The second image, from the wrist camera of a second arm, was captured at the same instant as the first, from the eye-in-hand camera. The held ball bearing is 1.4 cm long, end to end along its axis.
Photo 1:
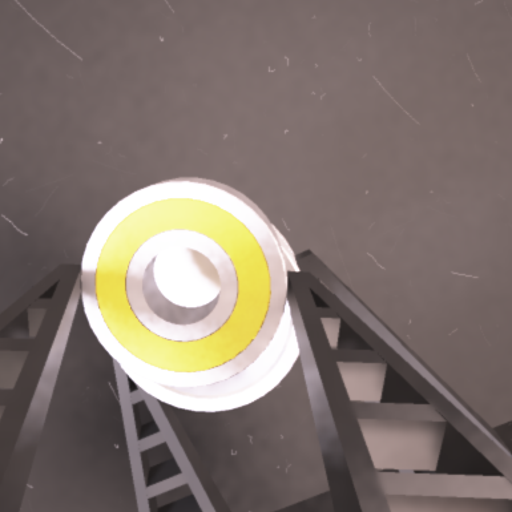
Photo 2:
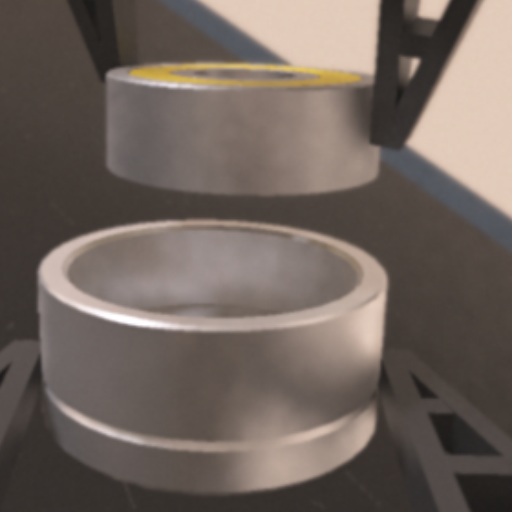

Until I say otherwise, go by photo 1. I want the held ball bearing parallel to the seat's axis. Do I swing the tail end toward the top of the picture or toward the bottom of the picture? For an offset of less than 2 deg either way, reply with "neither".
neither
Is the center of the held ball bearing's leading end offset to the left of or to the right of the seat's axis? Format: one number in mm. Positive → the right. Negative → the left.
-1.6
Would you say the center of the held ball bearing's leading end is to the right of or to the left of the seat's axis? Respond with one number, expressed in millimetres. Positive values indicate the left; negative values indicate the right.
1.6
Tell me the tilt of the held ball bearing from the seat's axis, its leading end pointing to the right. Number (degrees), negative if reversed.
0
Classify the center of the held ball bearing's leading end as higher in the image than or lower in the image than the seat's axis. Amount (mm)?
Higher, 12.8 mm
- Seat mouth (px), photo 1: [202, 311]
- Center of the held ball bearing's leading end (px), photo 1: [189, 271]
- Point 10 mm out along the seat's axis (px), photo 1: [197, 323]
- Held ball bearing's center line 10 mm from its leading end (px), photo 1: [183, 281]
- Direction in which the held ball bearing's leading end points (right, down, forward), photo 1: [0.15, -0.07, 0.99]
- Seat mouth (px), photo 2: [212, 263]
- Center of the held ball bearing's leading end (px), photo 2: [241, 165]
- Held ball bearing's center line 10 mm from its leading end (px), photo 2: [243, 102]
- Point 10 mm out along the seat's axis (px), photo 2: [214, 199]
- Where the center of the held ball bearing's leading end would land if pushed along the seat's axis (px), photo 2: [239, 241]
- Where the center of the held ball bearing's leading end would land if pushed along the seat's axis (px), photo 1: [195, 260]
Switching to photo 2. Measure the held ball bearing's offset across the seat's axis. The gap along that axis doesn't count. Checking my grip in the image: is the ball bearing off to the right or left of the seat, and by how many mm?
Right, 4.1 mm
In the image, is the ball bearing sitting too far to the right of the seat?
Yes
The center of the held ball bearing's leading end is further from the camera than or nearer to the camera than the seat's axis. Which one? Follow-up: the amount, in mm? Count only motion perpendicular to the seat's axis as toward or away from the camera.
Further, 12.3 mm
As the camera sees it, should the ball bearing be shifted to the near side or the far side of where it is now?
the near side
